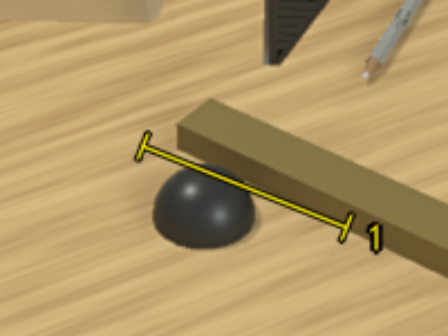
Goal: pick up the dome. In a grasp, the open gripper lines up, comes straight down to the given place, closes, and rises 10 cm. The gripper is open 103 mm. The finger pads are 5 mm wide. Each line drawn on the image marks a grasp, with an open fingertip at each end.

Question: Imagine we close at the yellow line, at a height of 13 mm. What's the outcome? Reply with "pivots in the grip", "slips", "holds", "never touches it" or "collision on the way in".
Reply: slips
